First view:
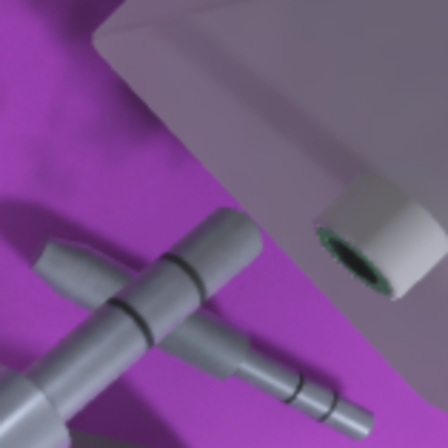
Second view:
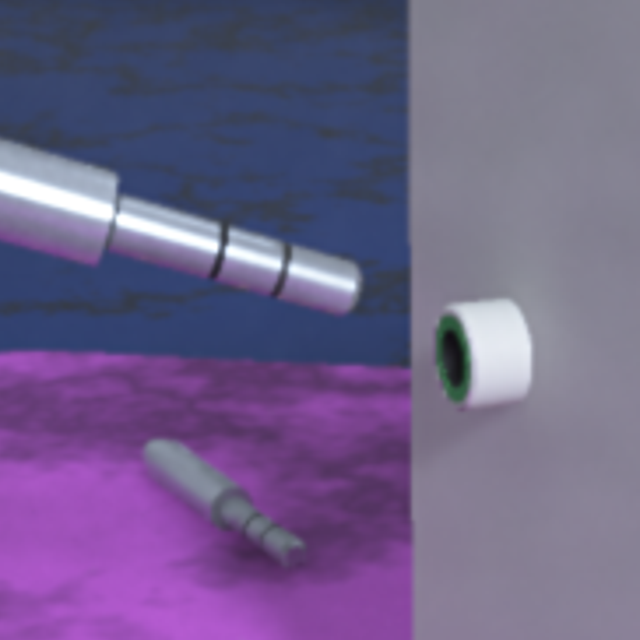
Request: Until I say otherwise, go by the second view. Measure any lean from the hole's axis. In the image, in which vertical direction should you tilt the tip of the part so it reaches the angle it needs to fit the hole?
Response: Up
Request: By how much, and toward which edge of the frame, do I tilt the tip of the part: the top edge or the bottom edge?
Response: 21° toward the top edge
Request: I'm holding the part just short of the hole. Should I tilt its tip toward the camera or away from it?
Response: Away from the camera.
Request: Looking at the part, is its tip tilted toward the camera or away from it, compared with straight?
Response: toward
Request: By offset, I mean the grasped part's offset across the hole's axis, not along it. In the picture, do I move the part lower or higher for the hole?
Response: Move it lower in the picture.
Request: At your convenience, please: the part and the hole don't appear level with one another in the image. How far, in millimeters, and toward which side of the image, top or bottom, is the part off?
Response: Toward the top, 9 mm
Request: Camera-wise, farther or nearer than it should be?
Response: Farther
